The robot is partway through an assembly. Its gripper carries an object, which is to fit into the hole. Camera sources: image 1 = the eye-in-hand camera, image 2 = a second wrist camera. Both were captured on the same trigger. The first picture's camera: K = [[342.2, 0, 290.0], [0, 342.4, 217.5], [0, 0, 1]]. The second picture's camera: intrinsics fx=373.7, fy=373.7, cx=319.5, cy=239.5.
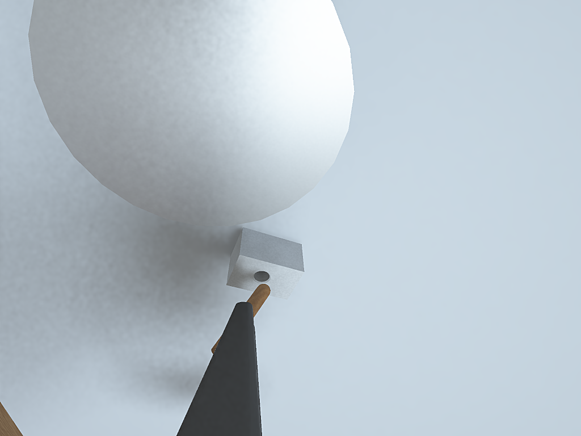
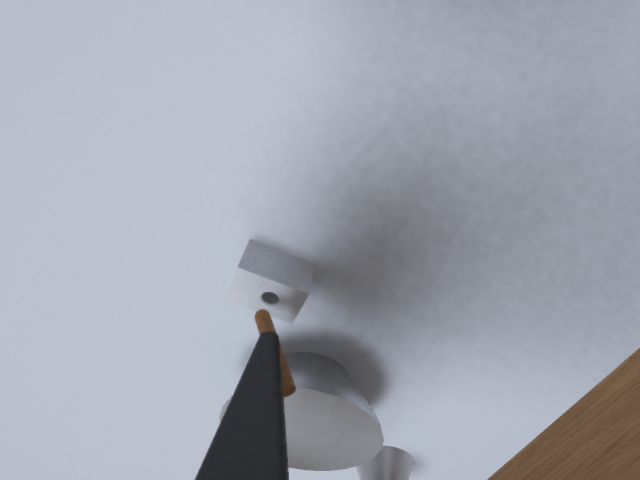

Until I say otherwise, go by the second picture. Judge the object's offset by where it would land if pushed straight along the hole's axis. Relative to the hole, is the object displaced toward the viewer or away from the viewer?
Away from the viewer

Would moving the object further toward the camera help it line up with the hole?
Yes

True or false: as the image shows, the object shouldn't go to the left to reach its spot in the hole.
True

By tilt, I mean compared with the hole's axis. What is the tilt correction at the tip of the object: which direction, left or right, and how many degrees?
Right, 27°

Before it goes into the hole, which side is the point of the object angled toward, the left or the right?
It's angled toward the left.

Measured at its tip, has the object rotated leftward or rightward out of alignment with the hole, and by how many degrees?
Leftward, 27°
